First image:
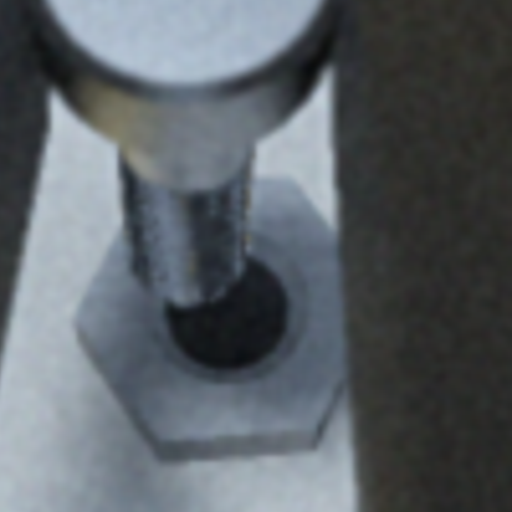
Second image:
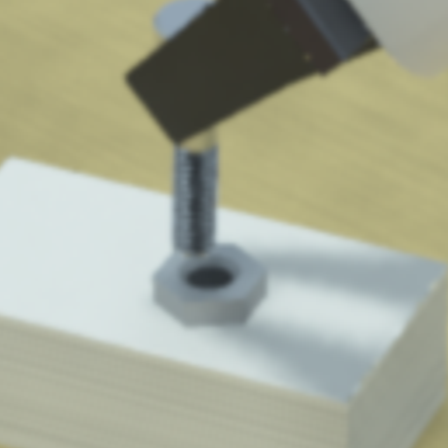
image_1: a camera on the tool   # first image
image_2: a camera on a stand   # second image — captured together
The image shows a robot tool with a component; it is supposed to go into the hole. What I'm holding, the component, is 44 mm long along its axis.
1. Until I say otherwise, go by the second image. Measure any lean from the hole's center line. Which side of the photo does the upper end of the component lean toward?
The right.
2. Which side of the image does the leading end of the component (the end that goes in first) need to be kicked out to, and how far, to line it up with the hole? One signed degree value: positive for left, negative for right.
-3°
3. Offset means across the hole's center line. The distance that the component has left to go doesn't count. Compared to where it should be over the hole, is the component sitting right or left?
left
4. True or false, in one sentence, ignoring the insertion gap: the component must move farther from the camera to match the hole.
True, it must move farther from the camera.
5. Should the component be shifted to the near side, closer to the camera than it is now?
No
